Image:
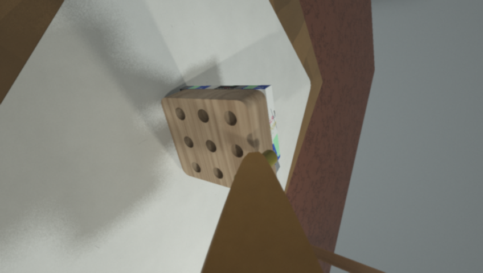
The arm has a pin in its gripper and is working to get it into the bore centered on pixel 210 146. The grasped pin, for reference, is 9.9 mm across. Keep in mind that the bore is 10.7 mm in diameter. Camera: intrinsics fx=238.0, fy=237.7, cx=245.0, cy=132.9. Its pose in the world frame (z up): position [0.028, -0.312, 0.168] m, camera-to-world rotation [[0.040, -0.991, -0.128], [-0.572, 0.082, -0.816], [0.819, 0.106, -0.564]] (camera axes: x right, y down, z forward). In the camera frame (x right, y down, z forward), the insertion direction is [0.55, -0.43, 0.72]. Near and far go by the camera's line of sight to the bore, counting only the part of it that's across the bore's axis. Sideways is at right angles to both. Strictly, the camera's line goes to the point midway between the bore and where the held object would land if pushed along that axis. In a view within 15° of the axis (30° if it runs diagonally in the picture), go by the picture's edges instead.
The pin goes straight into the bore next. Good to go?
Not yet. Tilt the pin's tail end 4 degrees down in the image and 8 degrees farther from the camera, pivoting on its leading end. Move the pin 31.7 mm up in the image and 43.0 mm farther from the camera. Then push it straight in.
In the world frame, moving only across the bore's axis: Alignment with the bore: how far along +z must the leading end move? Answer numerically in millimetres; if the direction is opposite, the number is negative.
-53.4
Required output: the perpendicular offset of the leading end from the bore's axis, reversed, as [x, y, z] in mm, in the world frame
[-2.2, -0.8, -53.4]
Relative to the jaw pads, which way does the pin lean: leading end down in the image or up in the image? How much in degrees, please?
Unclear from this view: probably between 20 degrees up and 19 degrees down. A closer look or another angle would help.
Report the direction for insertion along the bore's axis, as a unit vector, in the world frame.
[0.35, -0.94, 0.00]
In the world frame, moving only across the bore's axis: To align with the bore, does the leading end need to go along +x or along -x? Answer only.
-x
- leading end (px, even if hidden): [271, 156]
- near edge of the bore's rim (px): [214, 143]
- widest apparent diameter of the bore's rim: 14 px
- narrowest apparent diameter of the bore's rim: 9 px
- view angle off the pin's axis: 35 degrees
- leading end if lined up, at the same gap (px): [208, 147]
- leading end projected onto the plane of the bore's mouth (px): [272, 154]
